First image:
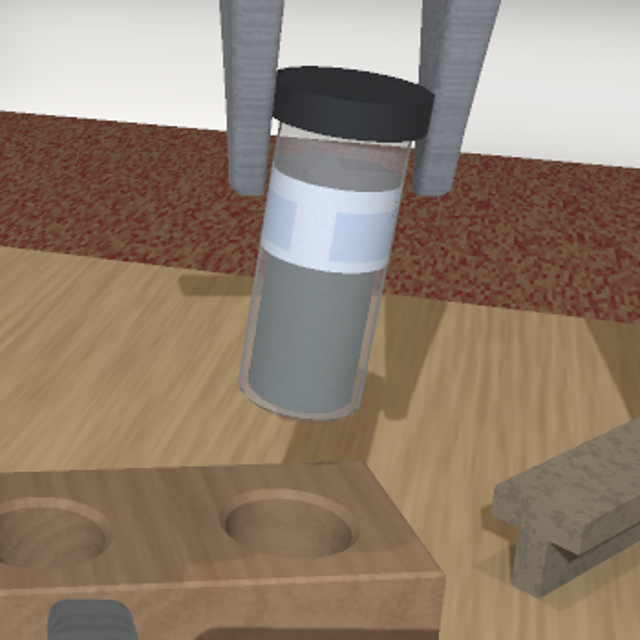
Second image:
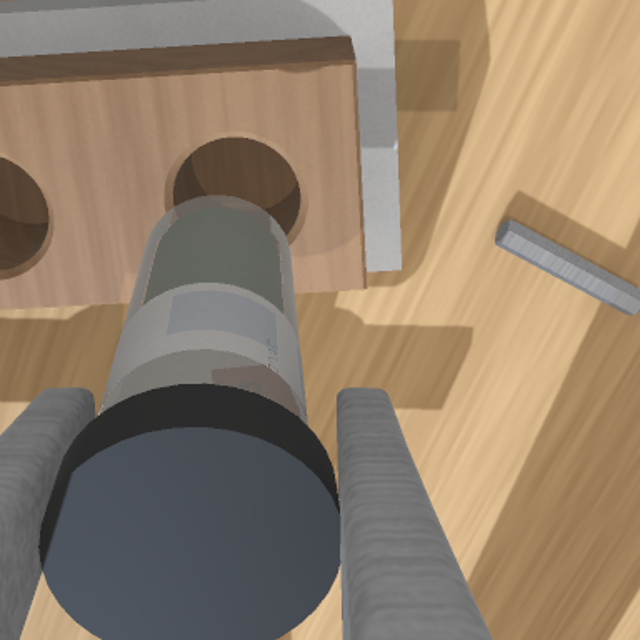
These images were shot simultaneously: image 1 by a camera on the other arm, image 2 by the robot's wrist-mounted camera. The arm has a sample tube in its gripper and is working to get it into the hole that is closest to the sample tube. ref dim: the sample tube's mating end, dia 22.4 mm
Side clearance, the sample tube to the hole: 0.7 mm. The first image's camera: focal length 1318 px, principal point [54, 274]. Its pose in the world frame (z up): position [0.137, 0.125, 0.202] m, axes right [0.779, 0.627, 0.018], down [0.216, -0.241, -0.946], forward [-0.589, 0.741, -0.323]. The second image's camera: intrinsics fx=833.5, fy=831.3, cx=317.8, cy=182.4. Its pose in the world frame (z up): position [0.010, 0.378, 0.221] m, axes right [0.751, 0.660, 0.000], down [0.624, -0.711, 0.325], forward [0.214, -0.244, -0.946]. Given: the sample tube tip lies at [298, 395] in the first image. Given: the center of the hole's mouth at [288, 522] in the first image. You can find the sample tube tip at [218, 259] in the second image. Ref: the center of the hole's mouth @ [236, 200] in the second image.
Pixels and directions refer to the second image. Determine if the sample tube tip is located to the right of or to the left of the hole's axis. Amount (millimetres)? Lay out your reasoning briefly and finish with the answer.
Leading end at [218, 259], hole at [236, 200]
Gap along the axis ≈ 26.2 mm
Pushed straight in, it lands at [234, 201]
Its miss has a component of 1.5 px to the left
Scale that way ≈ 5.45 px/mm
Offset = 1.5 / 5.45 = 0.3 mm
Answer: 0.3 mm left

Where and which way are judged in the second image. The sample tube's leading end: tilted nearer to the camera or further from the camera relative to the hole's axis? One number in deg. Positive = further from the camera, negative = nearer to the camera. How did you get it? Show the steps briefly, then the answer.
If it were straight, the sample tube would be seen about 25° from end-on
It's seen about 26° from end-on
Its back end leans 26 - 25 = 1° further from the camera, so its leading end points nearer to the camera
Answer: -1

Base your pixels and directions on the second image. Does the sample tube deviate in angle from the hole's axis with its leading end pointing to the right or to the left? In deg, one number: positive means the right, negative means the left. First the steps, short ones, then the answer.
Leading end at [218, 259]
50 mm back along its center line: [199, 485]
If it were straight, that would be at [160, 469]
The difference has a component of 41.8 px to the right
At about 10.21 px/mm, that's 41.8 / 10.21 = 4.1 mm
Its back end leans asin(4.1 / 50) = 5° that way, so its leading end points to the left
Answer: -5
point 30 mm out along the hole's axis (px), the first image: [301, 377]
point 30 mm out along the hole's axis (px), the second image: [217, 269]
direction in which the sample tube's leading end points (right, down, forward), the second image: [-0.07, -0.36, 0.93]
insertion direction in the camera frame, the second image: [0.00, -0.32, 0.95]
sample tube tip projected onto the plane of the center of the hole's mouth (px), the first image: [287, 522]
